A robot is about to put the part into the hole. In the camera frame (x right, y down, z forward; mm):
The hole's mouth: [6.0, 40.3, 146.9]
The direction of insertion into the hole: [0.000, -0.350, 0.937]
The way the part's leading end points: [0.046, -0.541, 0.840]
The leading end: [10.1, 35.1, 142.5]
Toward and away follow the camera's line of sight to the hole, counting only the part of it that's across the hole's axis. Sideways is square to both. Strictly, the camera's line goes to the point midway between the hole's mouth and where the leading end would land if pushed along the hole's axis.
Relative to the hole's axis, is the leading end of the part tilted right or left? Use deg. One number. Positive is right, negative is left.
4

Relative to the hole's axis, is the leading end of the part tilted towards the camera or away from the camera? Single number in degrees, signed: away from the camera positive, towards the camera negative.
-12

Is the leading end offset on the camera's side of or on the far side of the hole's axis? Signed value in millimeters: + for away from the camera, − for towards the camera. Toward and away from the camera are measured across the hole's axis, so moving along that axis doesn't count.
-6.0

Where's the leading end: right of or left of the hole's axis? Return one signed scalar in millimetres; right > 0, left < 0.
4.8
